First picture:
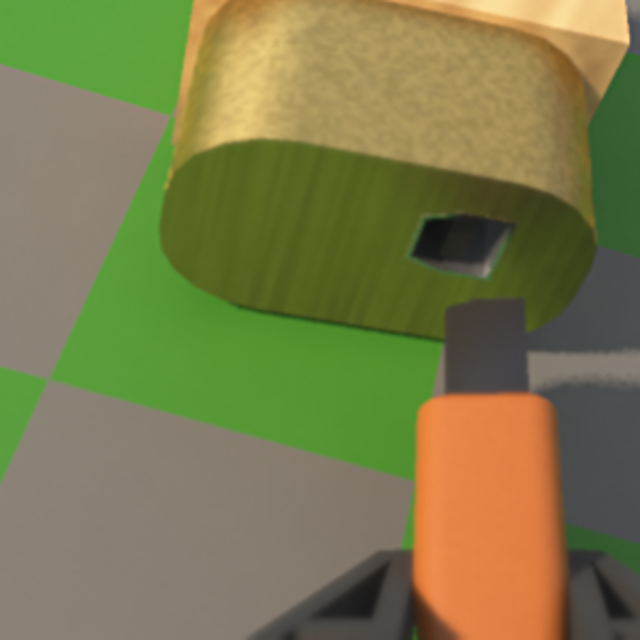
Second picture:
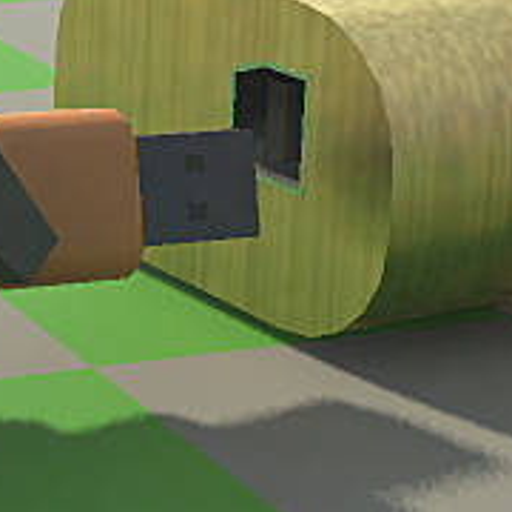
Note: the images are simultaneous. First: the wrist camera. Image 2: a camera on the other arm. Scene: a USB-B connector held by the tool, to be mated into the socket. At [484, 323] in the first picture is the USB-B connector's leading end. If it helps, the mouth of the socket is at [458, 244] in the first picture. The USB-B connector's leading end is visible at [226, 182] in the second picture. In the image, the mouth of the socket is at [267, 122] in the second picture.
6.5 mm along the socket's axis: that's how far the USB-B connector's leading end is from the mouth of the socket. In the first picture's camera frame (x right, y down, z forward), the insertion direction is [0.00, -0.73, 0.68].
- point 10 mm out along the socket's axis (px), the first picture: [456, 332]
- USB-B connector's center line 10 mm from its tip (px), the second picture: [115, 191]
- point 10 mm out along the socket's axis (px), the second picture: [159, 139]
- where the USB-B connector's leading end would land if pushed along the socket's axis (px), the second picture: [296, 170]
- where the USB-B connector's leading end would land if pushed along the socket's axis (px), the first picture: [485, 268]
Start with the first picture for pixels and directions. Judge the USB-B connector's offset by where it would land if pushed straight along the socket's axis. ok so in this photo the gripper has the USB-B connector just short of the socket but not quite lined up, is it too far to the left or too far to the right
too far to the right
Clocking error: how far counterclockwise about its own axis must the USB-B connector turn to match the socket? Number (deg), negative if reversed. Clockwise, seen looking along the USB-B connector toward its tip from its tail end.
-16.3
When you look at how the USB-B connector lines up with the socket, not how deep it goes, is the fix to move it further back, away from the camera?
No
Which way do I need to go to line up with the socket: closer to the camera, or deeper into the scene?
Closer to the camera.
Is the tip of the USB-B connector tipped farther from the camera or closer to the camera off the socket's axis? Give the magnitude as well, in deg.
4.1° farther
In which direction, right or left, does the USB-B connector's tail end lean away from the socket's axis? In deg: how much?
1.1° right
